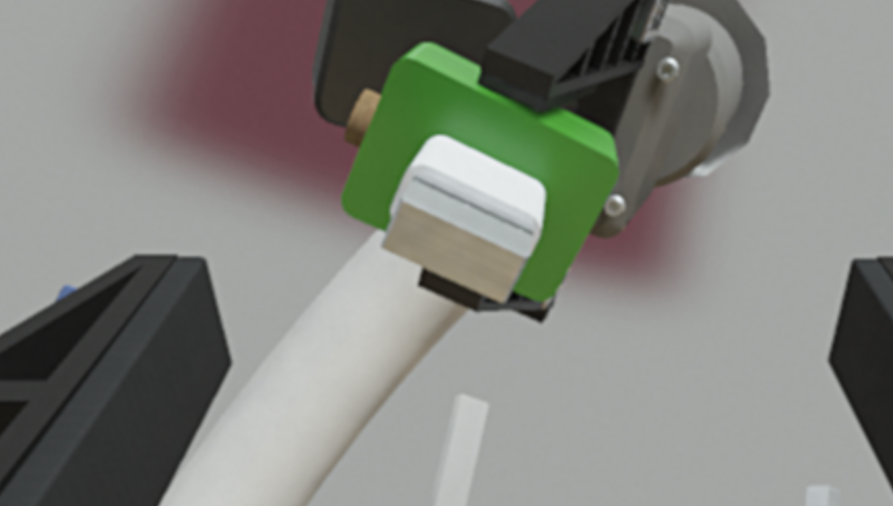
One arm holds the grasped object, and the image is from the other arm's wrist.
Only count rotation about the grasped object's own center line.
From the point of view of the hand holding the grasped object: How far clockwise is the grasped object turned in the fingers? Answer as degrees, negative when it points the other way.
-7
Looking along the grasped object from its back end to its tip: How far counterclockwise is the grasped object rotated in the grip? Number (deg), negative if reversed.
7
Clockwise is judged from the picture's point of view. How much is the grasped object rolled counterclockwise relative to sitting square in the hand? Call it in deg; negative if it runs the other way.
-7
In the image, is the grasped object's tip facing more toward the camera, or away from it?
Toward
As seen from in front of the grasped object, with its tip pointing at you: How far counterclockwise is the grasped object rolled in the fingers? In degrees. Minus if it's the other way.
-7
